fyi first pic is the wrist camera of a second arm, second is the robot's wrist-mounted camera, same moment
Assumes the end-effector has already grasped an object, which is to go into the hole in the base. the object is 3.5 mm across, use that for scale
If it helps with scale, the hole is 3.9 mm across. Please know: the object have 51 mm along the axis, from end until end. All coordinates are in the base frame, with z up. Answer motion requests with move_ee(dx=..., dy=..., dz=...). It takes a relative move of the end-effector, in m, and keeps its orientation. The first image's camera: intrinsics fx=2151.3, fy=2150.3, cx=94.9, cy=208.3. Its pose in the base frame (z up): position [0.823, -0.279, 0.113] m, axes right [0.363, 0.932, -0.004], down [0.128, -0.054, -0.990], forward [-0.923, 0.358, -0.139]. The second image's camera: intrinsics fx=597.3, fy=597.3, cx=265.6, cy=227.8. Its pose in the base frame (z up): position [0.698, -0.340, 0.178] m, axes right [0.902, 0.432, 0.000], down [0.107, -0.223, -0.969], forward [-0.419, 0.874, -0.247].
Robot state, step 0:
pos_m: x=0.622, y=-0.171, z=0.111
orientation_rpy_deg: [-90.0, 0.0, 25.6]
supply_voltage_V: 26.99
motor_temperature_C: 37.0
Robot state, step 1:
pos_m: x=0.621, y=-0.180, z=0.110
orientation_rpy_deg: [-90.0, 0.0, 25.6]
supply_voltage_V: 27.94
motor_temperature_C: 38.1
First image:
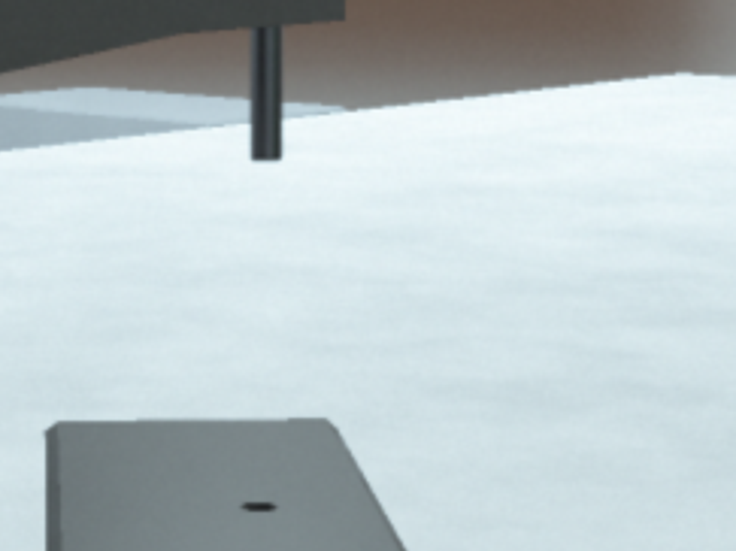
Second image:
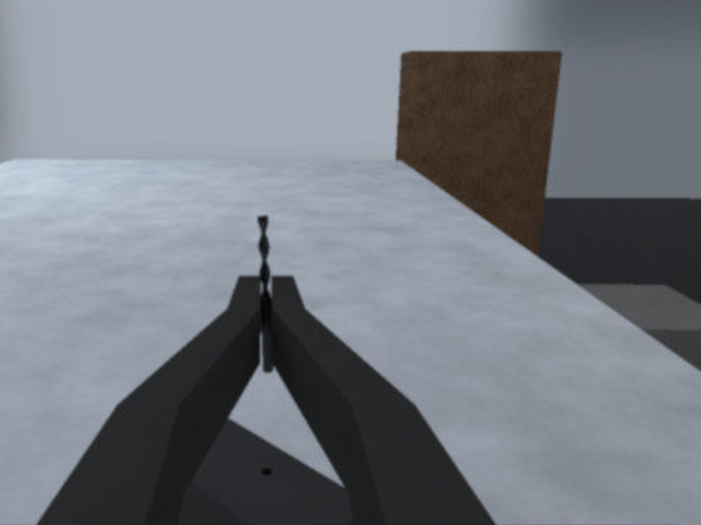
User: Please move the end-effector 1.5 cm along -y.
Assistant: move_ee(dx=0.000, dy=-0.015, dz=0.000)

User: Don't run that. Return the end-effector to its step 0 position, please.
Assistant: move_ee(dx=0.001, dy=0.009, dz=0.001)
